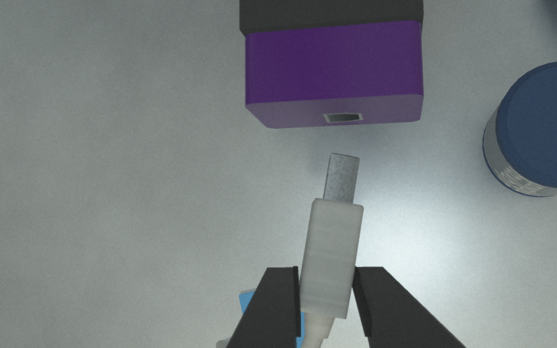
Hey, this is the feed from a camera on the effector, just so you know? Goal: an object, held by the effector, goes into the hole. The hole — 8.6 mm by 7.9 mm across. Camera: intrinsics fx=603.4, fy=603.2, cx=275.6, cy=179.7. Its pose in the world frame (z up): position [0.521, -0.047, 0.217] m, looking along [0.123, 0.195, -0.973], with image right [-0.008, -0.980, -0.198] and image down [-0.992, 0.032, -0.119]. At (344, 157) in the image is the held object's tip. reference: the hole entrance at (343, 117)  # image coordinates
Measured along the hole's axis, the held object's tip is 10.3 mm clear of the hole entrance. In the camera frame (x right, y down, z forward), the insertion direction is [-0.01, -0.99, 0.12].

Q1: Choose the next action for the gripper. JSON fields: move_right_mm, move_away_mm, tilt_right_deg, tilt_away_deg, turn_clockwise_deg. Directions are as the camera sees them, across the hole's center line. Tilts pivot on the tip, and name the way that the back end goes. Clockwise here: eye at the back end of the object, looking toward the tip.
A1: {"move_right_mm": 0.0, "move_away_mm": -0.1, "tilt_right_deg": 10, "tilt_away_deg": 0, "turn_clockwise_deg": -10}
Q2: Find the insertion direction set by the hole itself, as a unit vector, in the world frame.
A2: [1.00, 0.00, 0.00]
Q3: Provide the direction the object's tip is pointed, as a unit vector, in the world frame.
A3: [0.98, -0.17, -0.01]
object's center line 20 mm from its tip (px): (332, 234)
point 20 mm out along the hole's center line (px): (345, 194)
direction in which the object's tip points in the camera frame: [0.17, -0.98, 0.10]
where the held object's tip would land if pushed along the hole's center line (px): (343, 117)
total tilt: 10°
